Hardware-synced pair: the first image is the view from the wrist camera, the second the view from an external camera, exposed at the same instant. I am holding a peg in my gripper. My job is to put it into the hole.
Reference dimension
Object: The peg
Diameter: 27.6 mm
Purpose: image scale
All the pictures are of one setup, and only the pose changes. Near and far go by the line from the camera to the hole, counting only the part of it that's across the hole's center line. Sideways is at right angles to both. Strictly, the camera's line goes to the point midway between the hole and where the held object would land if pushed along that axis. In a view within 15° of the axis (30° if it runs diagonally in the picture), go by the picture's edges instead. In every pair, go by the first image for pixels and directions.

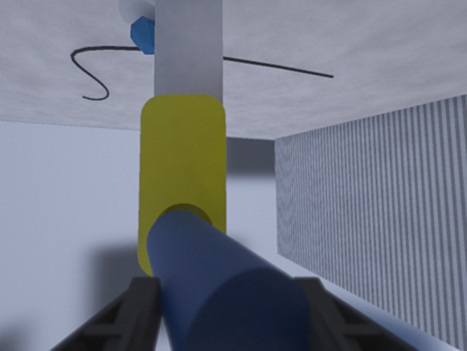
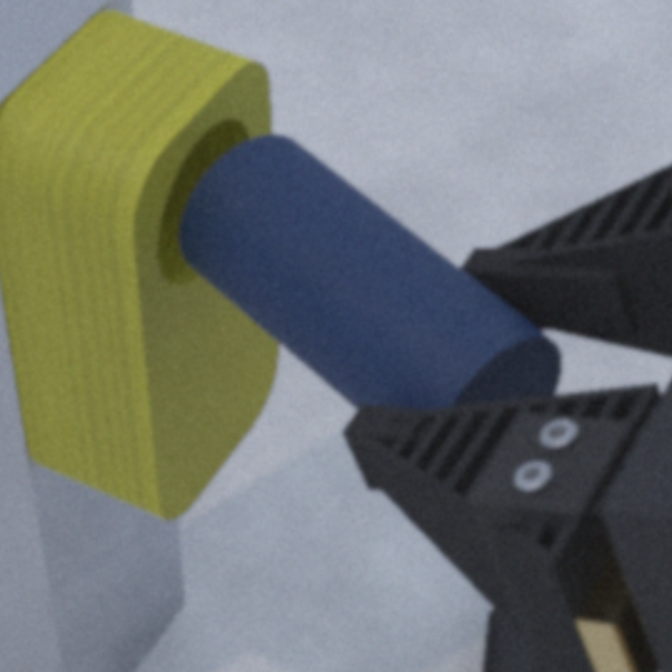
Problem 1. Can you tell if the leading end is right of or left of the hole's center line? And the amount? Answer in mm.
left, 1.3 mm

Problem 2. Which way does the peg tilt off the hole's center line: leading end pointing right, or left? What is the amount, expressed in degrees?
left, 19°

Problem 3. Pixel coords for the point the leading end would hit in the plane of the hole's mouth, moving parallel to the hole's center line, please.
(179, 236)

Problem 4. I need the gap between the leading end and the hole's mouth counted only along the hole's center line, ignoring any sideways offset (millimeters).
6.6 mm

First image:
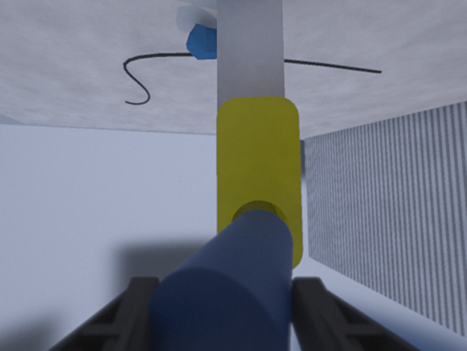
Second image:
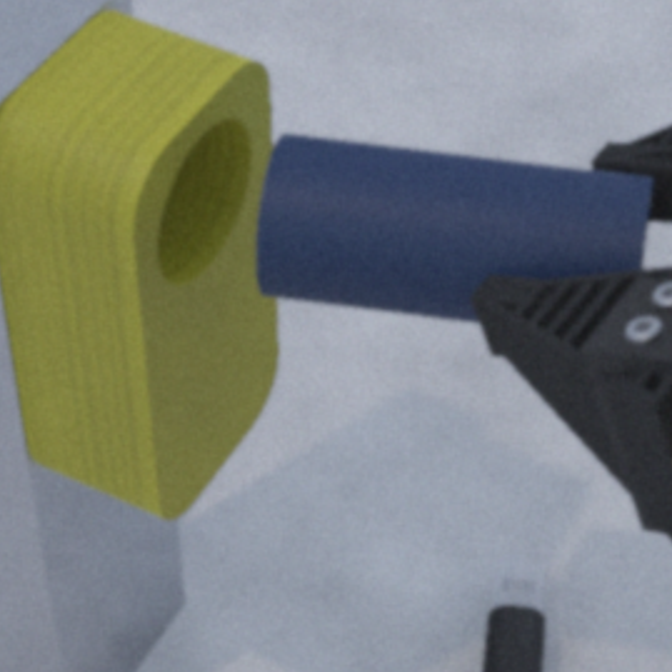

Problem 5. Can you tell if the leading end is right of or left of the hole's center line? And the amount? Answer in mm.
left, 2.2 mm

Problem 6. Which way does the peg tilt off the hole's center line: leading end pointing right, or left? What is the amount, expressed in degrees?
right, 16°

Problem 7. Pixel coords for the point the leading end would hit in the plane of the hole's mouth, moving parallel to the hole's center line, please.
(256, 232)

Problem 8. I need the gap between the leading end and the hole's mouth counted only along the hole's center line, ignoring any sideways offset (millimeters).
12.5 mm

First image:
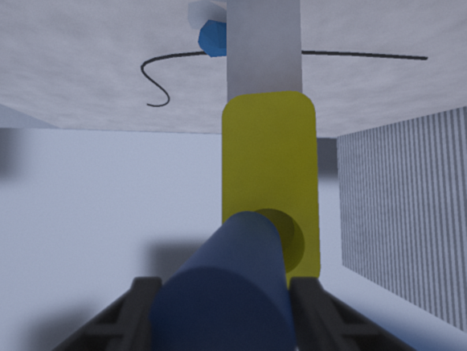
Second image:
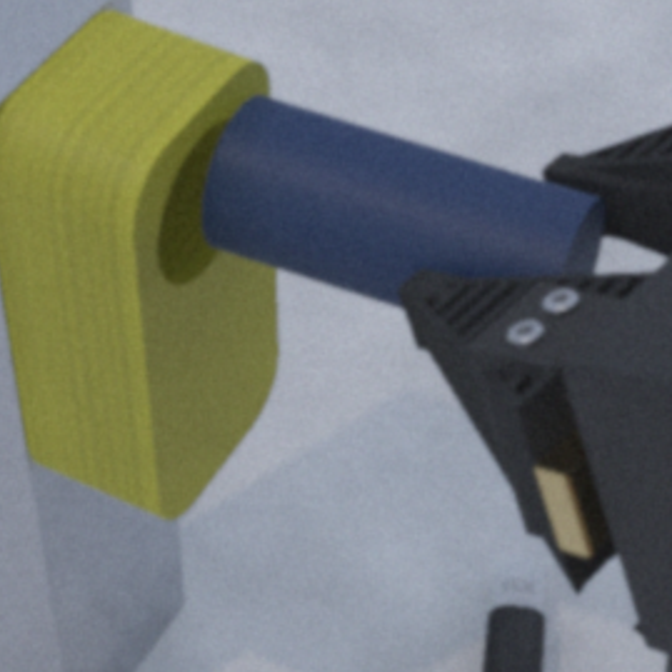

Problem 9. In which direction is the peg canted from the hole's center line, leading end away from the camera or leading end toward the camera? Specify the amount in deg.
0°

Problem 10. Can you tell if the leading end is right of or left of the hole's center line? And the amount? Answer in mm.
left, 9.2 mm

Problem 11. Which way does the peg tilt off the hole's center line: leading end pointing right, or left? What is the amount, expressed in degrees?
right, 4°

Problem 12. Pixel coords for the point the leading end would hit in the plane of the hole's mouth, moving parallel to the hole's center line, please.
(248, 240)

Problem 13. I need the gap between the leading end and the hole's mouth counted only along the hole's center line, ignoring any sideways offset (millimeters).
1.1 mm

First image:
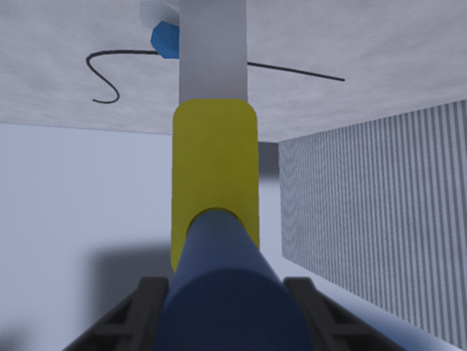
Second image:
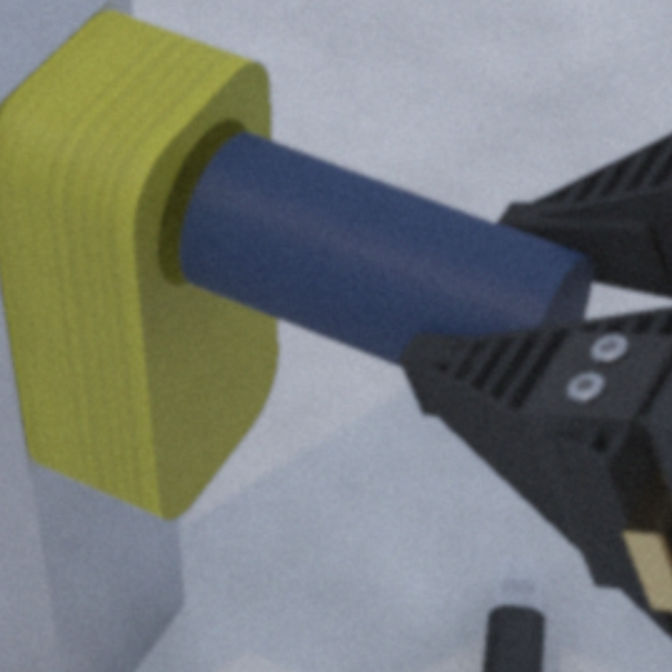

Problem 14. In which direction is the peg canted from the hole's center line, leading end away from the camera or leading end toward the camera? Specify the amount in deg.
0°

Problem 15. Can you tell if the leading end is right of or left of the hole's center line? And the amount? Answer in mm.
0.0 mm

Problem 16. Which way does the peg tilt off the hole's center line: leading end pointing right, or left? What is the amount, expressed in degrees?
0°

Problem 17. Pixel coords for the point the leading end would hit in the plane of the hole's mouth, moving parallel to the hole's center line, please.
(216, 238)

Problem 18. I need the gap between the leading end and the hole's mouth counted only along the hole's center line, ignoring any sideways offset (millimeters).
3.6 mm

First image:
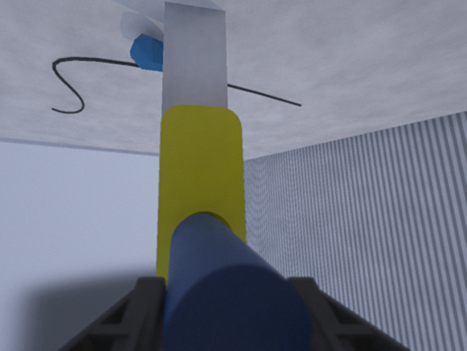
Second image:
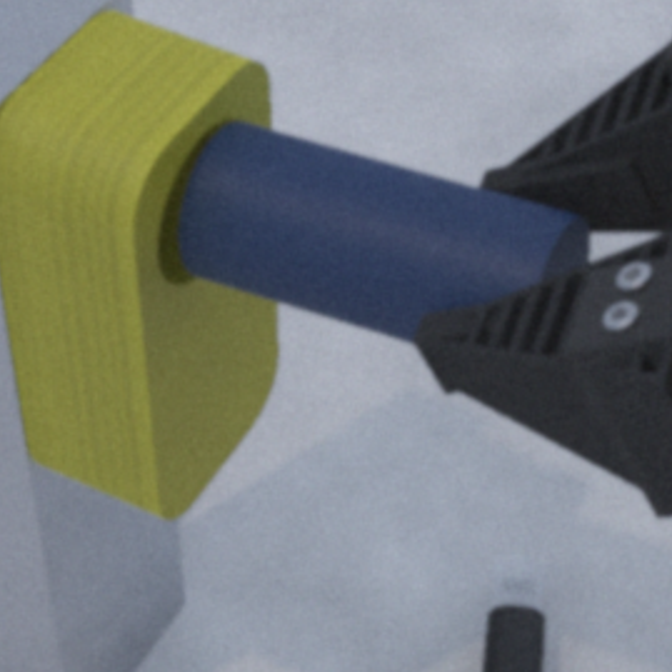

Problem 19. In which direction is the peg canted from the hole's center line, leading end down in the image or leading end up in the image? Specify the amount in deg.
up, 4°

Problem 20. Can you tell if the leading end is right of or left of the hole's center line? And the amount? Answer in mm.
left, 2.2 mm

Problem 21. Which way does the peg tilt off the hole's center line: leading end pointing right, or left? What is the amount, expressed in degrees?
right, 2°

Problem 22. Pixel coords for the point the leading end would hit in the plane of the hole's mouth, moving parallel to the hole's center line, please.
(199, 243)

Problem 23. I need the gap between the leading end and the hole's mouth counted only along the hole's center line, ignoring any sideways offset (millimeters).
1.7 mm
